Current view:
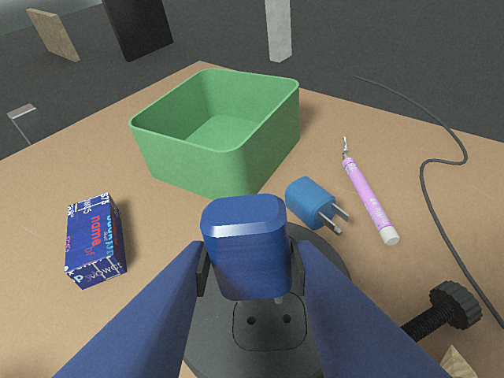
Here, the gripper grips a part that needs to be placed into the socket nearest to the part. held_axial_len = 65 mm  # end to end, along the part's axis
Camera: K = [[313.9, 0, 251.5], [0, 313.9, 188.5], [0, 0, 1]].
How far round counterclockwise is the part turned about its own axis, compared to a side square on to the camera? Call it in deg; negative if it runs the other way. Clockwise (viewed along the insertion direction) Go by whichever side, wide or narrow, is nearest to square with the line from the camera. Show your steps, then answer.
Across its tip, its midline runs from (238, 303) to (282, 300)
Square to the camera, that would run from (238, 306) to (282, 297)
So it's rolled about 9° clockwise
Final answer: -9

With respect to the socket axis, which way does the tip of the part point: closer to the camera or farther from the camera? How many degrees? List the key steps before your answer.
Tip at (260, 302)
50 mm back along its center line: (247, 234)
If it were straight, that would be at (247, 244)
The difference has a component of 10.5 px farther from the camera
At about 1.91 px/mm, that's 10.5 / 1.91 = 5.5 mm
Its back end leans asin(5.5 / 50) = 6° that way, so its tip points closer to the camera
Final answer: Closer, 6°

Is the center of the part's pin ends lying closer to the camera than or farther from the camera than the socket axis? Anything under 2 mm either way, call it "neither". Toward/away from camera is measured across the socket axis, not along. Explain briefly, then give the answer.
Tip at (260, 302), socket at (269, 319)
Gap along the axis ≈ 12.7 mm
Pushed straight in, it lands at (263, 313)
Its miss has a component of 7.3 px farther from the camera
Scale that way ≈ 1.8 px/mm
Offset = 7.3 / 1.8 = 4.1 mm
Final answer: Farther
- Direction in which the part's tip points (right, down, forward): [0.13, 0.79, 0.60]
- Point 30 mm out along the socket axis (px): (263, 291)
